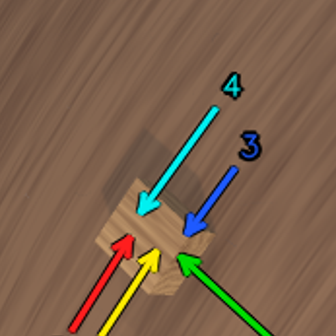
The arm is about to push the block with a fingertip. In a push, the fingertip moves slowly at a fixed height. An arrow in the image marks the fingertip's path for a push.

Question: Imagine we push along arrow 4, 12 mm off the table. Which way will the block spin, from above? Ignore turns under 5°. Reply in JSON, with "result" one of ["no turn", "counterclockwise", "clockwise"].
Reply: {"result": "counterclockwise"}
